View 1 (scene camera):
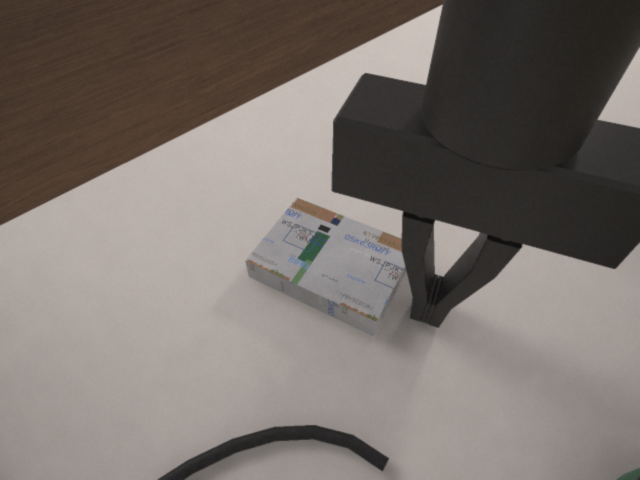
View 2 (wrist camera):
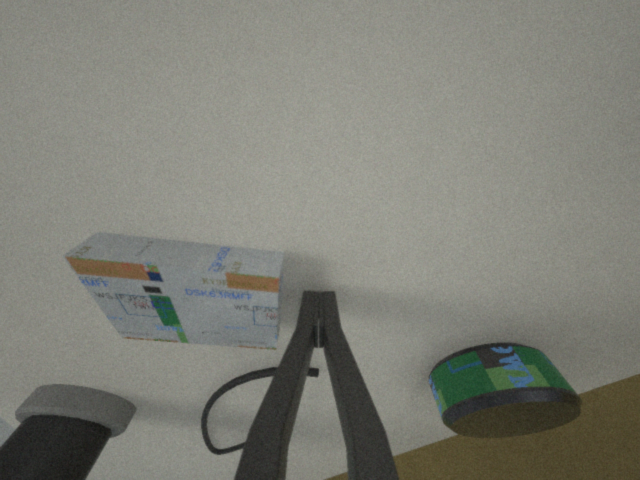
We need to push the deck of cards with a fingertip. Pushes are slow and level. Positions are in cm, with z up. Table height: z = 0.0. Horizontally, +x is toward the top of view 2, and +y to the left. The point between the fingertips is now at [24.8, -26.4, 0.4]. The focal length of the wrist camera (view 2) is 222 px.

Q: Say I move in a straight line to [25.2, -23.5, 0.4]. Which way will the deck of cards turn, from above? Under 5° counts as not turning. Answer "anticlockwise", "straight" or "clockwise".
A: straight
